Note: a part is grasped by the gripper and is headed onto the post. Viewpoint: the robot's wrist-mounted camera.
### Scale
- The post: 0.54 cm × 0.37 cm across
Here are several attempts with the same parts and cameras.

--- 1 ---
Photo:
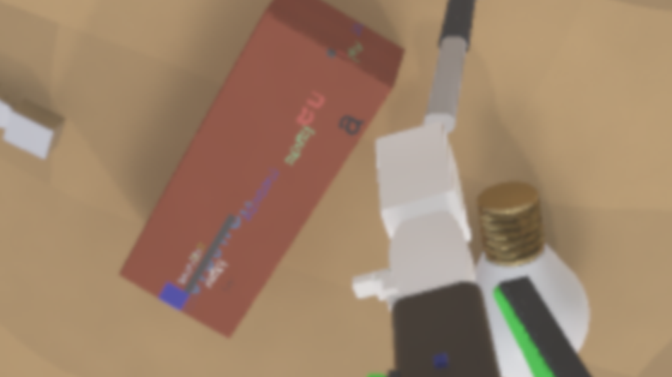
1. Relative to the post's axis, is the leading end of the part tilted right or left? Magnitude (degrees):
left, 11 degrees

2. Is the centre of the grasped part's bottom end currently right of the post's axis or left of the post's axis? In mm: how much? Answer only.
left, 3 mm

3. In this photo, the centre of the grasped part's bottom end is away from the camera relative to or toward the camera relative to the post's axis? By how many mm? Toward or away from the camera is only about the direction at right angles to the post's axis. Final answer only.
toward, 1 mm

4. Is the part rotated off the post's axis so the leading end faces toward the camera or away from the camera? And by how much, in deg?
toward, 5 degrees

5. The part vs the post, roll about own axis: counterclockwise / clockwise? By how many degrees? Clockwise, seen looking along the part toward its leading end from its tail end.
counterclockwise, 14 degrees

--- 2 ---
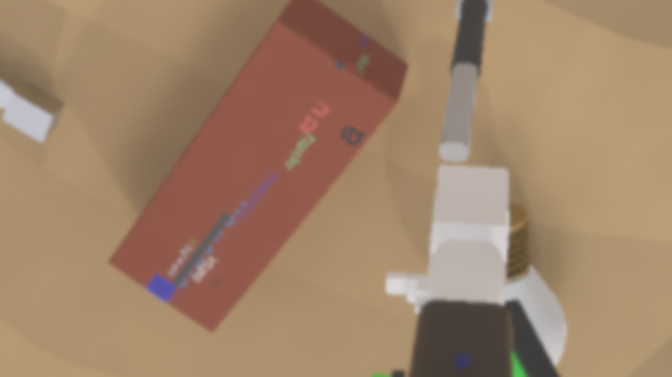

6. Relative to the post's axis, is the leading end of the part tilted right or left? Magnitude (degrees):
left, 1 degree

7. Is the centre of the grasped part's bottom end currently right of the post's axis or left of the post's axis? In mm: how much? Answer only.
right, 4 mm

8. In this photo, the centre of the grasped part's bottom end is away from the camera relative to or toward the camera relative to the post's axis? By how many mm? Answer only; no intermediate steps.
toward, 2 mm

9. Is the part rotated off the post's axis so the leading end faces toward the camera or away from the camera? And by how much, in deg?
away, 1 degree

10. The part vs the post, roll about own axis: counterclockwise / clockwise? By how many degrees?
counterclockwise, 1 degree

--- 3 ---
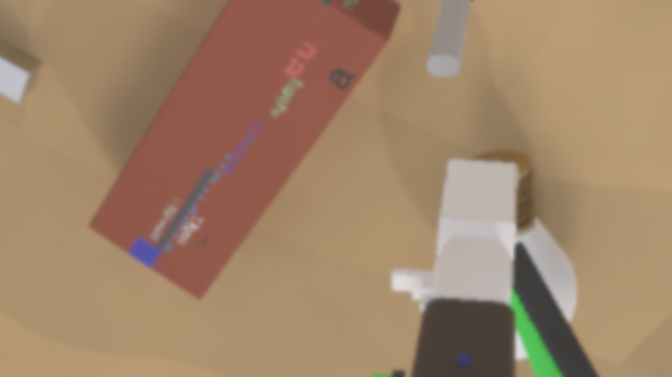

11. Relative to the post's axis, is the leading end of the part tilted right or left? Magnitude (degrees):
0 degrees

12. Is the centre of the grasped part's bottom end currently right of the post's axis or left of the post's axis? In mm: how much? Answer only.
right, 9 mm

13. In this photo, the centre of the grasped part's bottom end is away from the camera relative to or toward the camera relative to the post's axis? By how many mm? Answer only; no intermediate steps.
away, 17 mm

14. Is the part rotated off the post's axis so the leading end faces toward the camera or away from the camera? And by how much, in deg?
0 degrees

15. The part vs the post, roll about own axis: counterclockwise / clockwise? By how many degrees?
0 degrees

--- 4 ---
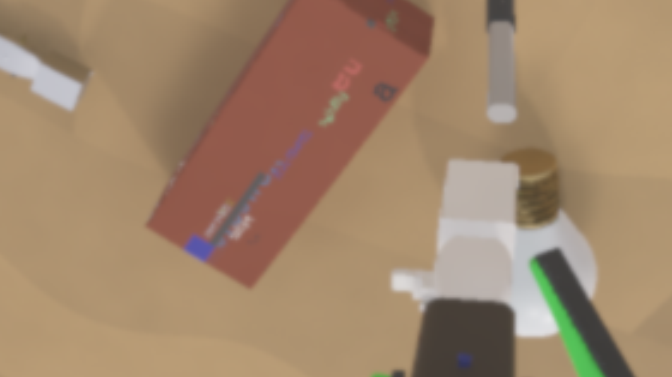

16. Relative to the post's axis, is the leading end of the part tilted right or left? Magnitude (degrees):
right, 1 degree

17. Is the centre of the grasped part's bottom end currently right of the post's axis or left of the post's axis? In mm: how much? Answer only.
left, 3 mm

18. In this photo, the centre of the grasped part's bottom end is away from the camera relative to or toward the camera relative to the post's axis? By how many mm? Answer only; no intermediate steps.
0 mm

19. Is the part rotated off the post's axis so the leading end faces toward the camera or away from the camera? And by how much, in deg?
away, 4 degrees

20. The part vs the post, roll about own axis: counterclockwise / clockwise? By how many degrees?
0 degrees

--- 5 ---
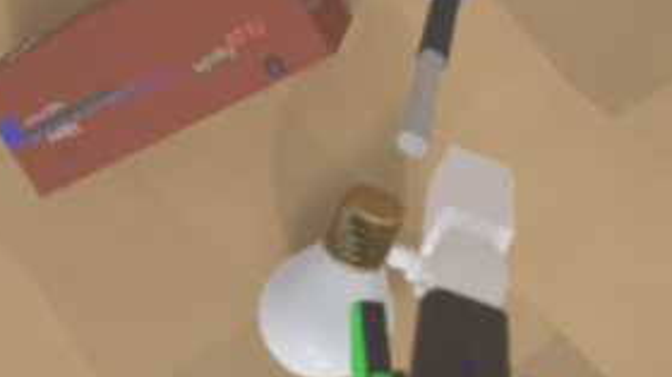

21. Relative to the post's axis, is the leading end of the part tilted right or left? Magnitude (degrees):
left, 2 degrees

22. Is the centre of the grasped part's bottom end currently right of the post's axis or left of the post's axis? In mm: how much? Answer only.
right, 10 mm

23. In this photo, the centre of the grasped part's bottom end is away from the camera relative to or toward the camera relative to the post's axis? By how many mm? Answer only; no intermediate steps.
away, 2 mm

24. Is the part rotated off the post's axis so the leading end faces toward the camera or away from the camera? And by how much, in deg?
toward, 1 degree

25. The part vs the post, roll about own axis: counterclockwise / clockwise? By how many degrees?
counterclockwise, 7 degrees

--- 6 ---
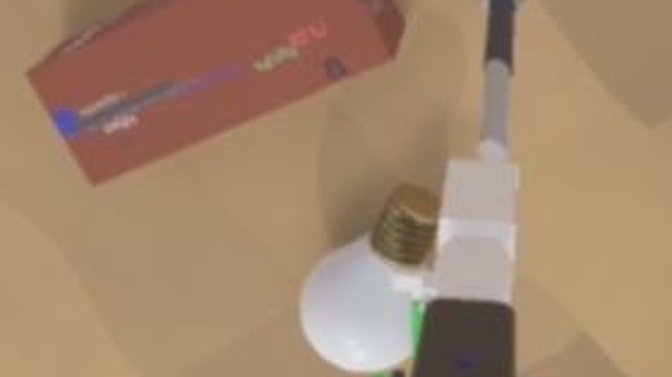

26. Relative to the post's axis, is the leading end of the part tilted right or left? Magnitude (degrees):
0 degrees

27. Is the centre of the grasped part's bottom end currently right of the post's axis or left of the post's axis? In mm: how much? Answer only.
left, 2 mm

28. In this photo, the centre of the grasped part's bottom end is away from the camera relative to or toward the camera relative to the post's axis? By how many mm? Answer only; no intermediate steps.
toward, 1 mm

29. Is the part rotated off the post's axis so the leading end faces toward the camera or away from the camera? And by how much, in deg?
0 degrees

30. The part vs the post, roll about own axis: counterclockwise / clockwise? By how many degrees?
counterclockwise, 30 degrees

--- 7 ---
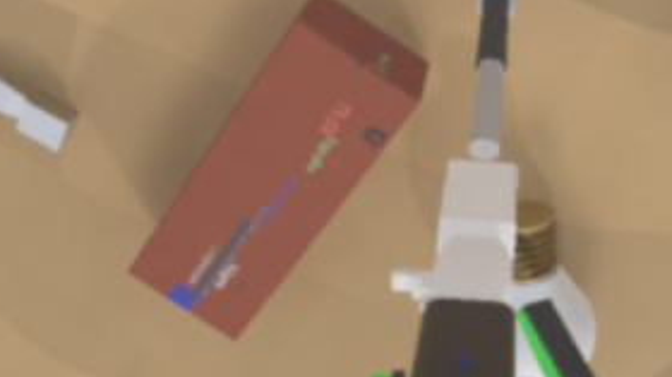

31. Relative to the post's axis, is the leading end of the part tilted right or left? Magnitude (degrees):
0 degrees

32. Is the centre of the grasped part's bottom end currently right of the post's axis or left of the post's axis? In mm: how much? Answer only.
0 mm

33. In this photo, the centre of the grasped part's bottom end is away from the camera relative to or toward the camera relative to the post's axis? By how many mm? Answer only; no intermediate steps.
0 mm

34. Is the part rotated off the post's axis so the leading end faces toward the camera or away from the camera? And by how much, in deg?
0 degrees

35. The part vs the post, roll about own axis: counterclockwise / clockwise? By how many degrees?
0 degrees

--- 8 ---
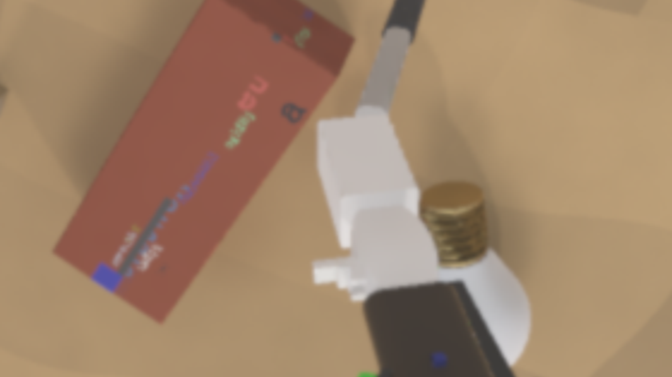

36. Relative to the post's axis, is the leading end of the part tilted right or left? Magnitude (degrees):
left, 22 degrees

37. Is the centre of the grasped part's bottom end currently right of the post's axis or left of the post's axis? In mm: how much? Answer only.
left, 1 mm

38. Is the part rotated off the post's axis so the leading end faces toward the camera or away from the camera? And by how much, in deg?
toward, 3 degrees

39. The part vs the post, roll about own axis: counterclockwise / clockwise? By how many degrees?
0 degrees
